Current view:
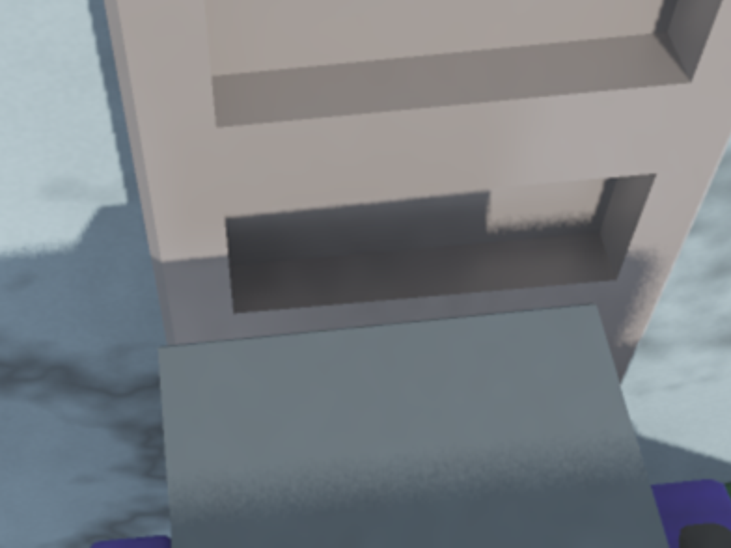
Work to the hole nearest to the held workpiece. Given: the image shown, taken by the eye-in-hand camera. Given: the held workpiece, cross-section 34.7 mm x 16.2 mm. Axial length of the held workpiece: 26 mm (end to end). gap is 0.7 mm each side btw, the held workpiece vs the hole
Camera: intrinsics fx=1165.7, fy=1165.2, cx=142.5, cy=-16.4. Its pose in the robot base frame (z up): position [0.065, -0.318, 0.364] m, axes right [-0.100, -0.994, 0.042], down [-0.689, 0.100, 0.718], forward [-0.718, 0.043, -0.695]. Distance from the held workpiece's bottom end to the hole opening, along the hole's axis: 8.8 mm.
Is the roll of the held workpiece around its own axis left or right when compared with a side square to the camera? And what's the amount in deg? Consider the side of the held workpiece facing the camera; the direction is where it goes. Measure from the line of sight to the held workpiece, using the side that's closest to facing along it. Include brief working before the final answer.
Across its leading end, its midline runs from x=167, y=376 to x=575, y=335
Square to the camera, that would run from x=170, y=382 to x=578, y=329
So it's rolled about 6° right
=> right, 6 degrees
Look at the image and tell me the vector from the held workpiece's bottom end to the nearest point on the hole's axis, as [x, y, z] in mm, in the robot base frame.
[1.7, -6.9, 0.0]
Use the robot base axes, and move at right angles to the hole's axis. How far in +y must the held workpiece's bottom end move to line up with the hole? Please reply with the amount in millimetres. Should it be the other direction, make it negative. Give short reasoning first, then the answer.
Move right ≈ 7.1 mm, along [0.16, -0.99, 0.00]
Move away from the camera ≈ -0.6 mm, along [-0.99, -0.16, 0.00]
y: 7.1 × -0.99 + -0.6 × -0.16 = -6.9 mm
=> -6.9
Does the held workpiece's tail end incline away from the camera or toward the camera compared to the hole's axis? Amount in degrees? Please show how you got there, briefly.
If it were straight, the held workpiece would be seen about 65° from end-on
It's seen about 73° from end-on
Its tail end leans 73 - 65 = 8° away from the camera, so its leading end points toward the camera
=> away, 8 degrees
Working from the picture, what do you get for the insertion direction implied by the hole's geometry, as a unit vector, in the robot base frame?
[0.00, 0.00, -1.00]
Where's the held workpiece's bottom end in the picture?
x=369, y=356
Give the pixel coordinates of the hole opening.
x=430, y=248
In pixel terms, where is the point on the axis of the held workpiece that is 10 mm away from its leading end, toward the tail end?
x=391, y=480
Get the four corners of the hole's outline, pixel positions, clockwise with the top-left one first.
x=223, y=212, x=657, y=173, x=616, y=280, x=233, y=313
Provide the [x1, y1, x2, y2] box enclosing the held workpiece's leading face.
[157, 301, 595, 403]
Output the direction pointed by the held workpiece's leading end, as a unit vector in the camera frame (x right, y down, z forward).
[-0.06, -0.81, 0.59]
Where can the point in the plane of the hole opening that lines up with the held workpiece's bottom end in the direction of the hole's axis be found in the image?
x=352, y=264
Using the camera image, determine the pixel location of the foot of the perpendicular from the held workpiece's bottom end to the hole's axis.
x=453, y=339
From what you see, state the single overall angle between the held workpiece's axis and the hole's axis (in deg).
8 degrees
